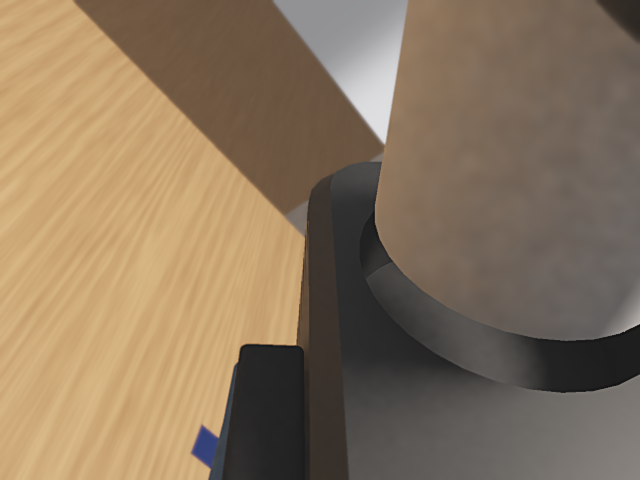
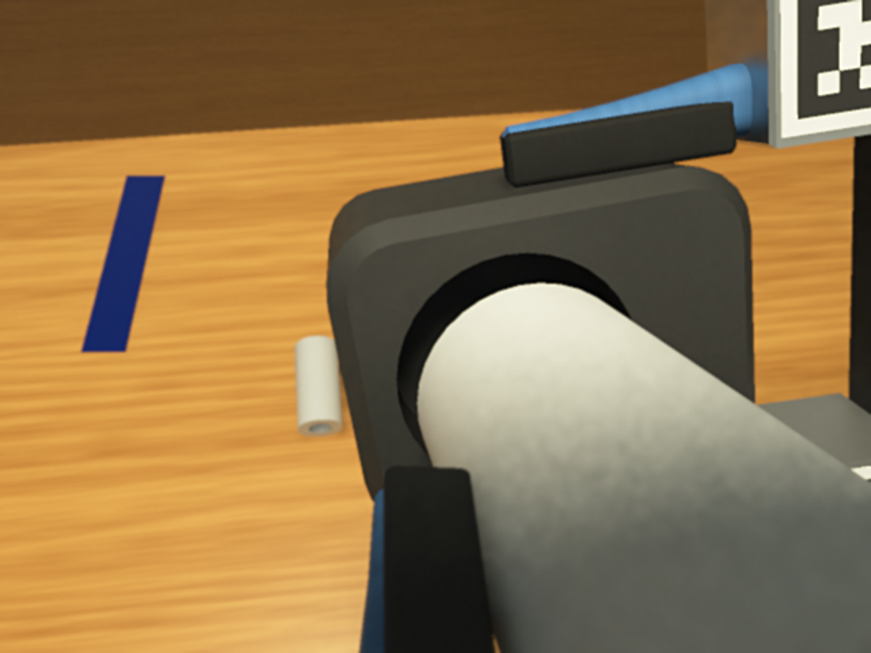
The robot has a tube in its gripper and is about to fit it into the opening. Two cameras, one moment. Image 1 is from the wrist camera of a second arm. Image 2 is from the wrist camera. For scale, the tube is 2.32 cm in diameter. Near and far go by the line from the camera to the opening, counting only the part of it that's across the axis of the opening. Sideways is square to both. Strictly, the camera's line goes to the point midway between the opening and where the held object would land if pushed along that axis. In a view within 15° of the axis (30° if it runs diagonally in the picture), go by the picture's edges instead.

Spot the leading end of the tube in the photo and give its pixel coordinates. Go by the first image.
(514, 226)
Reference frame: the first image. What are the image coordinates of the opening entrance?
(505, 264)
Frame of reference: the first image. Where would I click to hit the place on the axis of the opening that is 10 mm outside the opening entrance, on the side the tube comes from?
(547, 167)
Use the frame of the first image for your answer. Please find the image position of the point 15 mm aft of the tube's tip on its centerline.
(586, 47)
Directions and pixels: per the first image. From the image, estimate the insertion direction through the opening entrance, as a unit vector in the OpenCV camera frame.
[-0.08, 0.77, 0.64]
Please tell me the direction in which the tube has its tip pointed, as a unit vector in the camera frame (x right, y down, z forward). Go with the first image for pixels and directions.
[-0.06, 0.74, 0.67]
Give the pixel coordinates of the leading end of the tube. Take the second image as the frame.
(532, 396)
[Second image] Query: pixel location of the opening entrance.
(520, 375)
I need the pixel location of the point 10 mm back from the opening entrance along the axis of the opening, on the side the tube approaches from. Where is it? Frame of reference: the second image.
(547, 413)
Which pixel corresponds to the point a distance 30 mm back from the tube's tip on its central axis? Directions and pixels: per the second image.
(685, 594)
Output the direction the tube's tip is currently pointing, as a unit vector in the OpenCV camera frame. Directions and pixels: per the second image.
[-0.18, -0.30, 0.94]
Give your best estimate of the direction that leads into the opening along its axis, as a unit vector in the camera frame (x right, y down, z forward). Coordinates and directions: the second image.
[-0.13, -0.28, 0.95]
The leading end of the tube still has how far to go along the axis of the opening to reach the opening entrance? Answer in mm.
4 mm
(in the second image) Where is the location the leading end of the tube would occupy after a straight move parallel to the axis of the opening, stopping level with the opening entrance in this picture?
(521, 381)
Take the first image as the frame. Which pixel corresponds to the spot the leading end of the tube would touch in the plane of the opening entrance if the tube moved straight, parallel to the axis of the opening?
(498, 264)
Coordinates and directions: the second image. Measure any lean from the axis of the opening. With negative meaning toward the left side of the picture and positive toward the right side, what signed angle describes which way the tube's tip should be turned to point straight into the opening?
+2.5°
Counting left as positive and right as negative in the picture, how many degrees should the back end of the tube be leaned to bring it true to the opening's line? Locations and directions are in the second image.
2.5°
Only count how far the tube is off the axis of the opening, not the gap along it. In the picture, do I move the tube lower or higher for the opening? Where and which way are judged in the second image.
Move it higher in the picture.
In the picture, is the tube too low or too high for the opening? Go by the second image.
It's too low in the picture.
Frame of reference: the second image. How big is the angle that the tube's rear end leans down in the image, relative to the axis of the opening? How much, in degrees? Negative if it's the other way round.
1.4
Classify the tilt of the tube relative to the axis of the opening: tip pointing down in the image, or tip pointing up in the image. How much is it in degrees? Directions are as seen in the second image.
up, 1.4 degrees
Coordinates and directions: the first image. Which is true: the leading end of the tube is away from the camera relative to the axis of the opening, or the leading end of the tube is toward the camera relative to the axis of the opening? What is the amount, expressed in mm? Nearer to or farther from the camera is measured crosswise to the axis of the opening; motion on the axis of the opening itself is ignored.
0 mm
